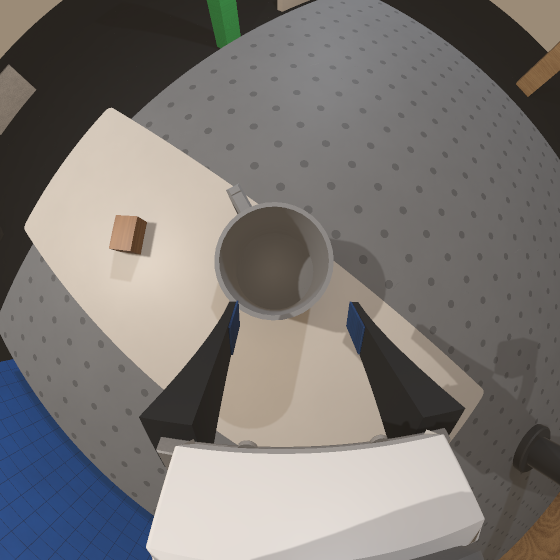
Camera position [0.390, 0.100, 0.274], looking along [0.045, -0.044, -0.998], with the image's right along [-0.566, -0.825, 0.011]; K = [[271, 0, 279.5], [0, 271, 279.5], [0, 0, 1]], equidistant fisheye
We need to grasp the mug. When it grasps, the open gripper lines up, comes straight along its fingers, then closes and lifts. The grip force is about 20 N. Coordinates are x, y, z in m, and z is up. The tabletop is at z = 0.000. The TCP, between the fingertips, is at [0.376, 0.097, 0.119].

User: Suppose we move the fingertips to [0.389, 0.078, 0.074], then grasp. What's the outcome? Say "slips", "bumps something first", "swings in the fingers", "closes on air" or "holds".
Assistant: holds

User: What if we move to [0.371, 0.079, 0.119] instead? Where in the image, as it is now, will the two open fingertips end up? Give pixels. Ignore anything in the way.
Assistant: [270, 302] and [376, 302]

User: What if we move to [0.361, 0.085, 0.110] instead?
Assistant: [272, 320] and [372, 320]

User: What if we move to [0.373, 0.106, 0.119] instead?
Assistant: [230, 325] and [339, 326]

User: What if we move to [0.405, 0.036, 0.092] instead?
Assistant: [295, 225] and [381, 229]
